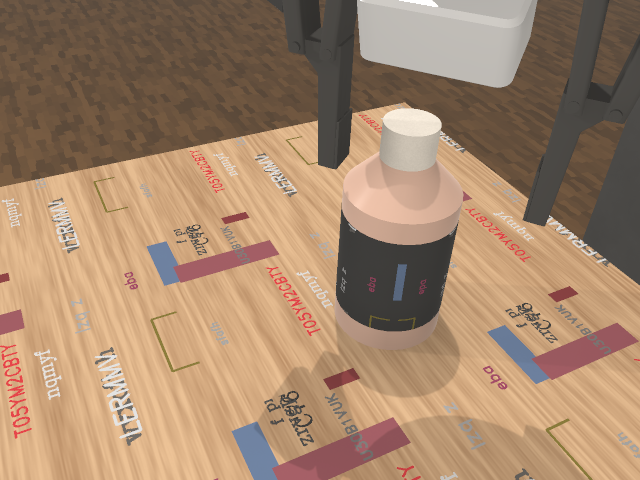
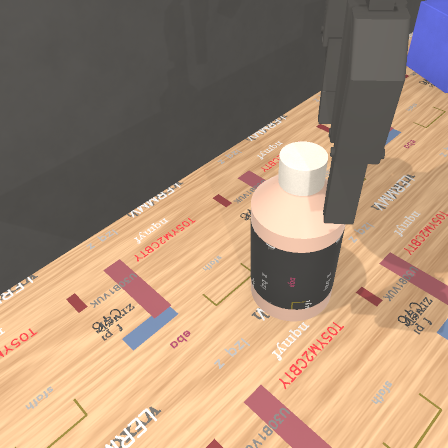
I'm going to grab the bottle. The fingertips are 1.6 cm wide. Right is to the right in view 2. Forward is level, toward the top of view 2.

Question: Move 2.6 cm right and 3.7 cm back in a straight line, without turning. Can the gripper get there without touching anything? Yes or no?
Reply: Yes
